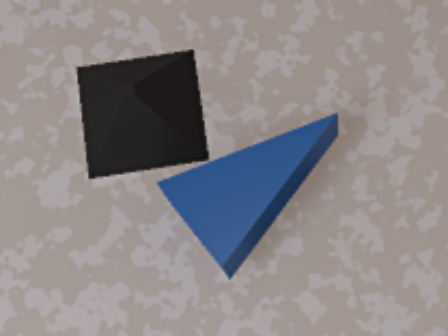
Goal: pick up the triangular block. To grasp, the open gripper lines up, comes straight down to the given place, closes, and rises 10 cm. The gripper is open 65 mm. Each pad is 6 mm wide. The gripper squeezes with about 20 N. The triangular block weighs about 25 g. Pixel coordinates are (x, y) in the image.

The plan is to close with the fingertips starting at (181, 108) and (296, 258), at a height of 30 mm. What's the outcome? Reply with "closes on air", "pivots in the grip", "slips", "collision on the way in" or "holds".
closes on air
